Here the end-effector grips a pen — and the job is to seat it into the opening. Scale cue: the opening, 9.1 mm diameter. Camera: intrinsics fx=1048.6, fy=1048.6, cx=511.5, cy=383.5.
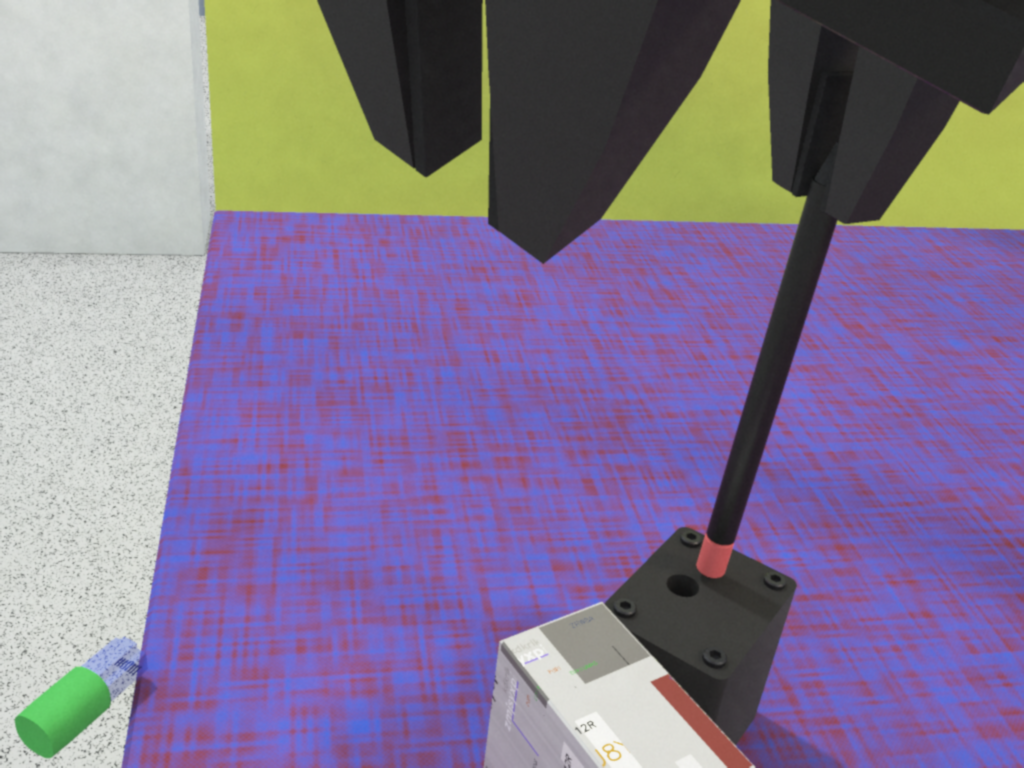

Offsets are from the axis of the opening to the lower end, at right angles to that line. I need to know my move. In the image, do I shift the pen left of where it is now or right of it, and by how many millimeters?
Left of it, 6 mm

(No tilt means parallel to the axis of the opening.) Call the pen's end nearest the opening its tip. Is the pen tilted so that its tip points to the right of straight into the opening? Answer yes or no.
no

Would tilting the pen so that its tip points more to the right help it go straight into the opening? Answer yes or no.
yes

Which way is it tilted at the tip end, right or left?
left

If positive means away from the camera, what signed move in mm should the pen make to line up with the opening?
-7 mm
